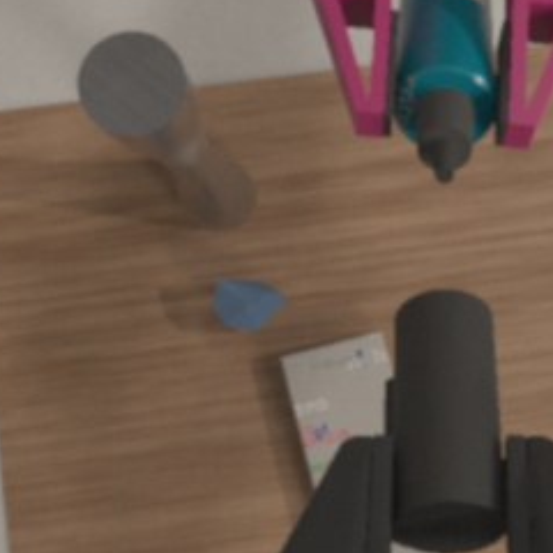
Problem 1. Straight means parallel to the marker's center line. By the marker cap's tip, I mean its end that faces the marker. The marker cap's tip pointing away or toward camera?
toward
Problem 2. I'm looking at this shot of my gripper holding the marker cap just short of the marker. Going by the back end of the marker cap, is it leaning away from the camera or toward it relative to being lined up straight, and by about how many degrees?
Away from the camera, 4.6°
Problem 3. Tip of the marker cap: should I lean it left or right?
Right.
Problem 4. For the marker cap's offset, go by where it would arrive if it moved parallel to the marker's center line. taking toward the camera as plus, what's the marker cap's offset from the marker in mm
-2.6 mm
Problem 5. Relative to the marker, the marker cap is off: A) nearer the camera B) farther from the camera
B
